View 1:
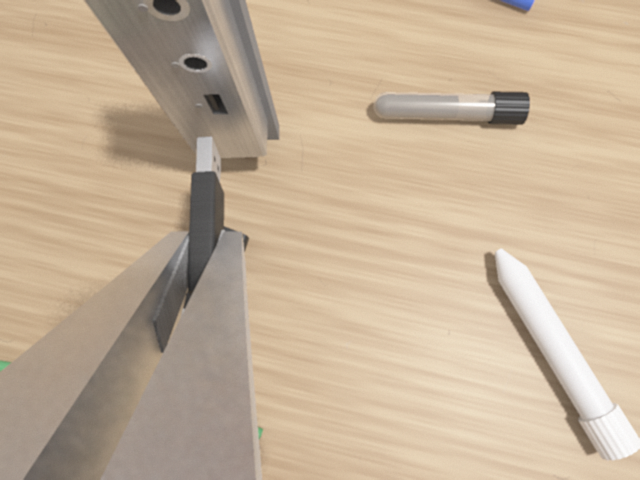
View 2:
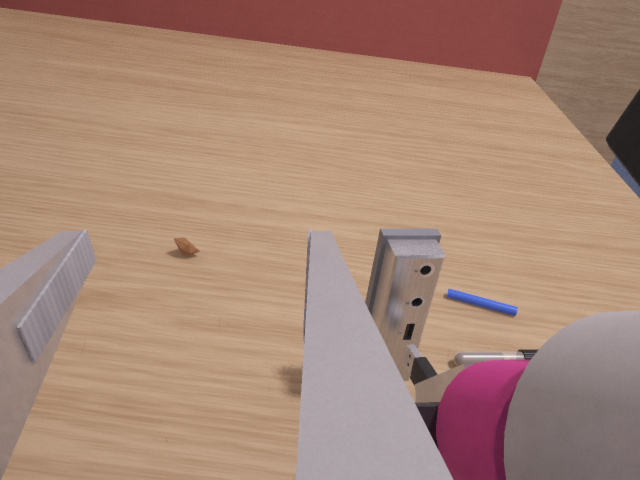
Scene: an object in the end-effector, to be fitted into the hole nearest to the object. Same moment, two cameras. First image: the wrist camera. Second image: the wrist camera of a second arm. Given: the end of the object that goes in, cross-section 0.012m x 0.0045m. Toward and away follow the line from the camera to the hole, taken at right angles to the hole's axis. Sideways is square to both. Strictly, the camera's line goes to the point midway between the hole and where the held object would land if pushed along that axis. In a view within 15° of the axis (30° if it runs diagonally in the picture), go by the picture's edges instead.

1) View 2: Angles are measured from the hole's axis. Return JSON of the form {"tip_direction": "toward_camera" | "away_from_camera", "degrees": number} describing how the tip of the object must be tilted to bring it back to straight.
{"tip_direction": "toward_camera", "degrees": 7}

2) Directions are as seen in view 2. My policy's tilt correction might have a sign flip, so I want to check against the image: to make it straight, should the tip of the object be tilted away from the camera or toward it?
The tip should be tilted toward the camera.

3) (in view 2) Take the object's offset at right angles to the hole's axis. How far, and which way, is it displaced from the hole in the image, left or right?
4.7 mm left

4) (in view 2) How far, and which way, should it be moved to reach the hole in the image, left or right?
4.7 mm right
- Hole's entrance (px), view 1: [216, 104]
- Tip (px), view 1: [209, 148]
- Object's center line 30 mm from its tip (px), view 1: [207, 239]
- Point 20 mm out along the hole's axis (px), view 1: [214, 167]
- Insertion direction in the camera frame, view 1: [-0.02, -0.97, 0.23]
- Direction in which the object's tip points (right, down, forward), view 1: [-0.07, -0.92, 0.38]
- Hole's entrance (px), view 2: [408, 331]
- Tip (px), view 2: [408, 353]
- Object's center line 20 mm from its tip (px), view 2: [424, 377]
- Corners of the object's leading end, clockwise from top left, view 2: [406, 344], [414, 344], [410, 362], [403, 362]
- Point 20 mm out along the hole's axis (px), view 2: [420, 358]
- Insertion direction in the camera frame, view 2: [-0.17, -0.56, 0.81]
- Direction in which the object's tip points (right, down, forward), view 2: [-0.24, -0.42, 0.88]
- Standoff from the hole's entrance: 11.8 mm
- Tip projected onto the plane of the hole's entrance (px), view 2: [402, 338]
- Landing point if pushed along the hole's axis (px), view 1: [210, 112]
